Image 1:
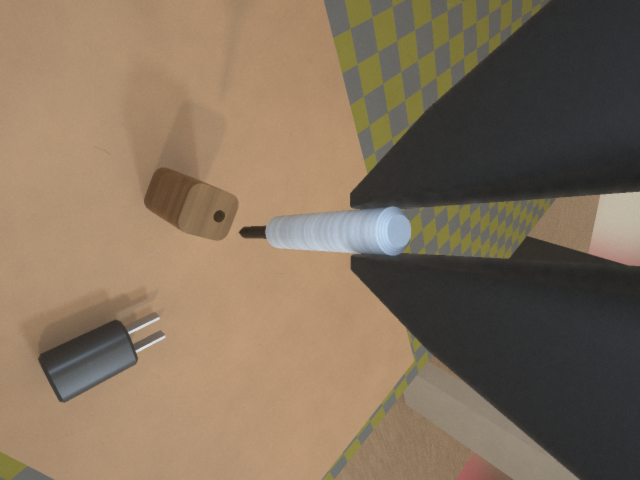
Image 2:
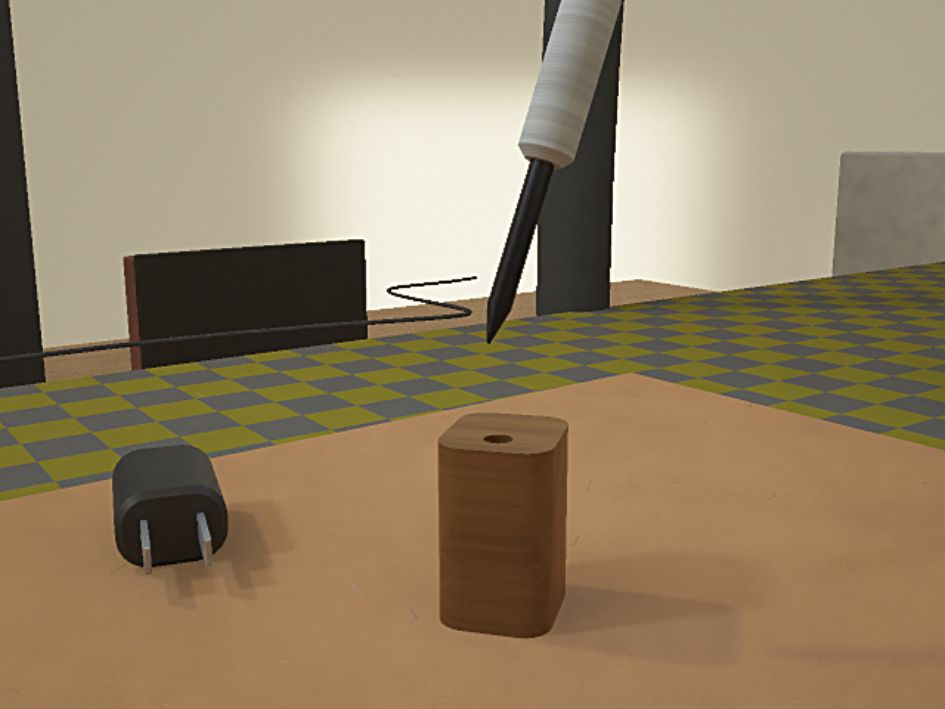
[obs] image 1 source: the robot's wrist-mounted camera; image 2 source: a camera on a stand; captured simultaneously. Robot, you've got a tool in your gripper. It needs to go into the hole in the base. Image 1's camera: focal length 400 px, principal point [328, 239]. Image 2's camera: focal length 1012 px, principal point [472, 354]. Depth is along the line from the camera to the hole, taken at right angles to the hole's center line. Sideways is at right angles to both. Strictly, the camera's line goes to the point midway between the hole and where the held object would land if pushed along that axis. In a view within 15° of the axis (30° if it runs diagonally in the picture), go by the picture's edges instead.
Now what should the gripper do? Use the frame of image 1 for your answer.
Swing the tool's back end 10.4 degrees toward the bottom of the picture and 18.3 degrees further from the camera, pivoting on its tip. Shift the tool 0.23 cm toward the top of the picture. Then push it straight in.
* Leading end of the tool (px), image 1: [239, 232]
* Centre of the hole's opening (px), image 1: [219, 216]
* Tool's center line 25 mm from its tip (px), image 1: [263, 232]
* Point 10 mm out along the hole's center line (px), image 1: [230, 222]
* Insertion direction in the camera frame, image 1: [-0.69, -0.30, 0.66]
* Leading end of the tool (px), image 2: [488, 343]
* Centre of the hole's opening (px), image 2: [498, 439]
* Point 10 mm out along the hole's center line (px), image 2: [498, 390]
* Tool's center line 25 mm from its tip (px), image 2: [524, 223]
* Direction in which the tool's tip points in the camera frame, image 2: [-0.29, 0.96, 0.00]
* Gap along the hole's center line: 1.95 cm
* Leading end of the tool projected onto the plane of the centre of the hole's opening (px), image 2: [488, 437]
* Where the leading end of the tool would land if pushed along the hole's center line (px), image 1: [216, 220]
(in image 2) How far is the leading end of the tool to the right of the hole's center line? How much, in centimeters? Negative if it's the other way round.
-0.20
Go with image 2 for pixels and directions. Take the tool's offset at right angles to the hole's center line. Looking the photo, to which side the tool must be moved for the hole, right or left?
Right
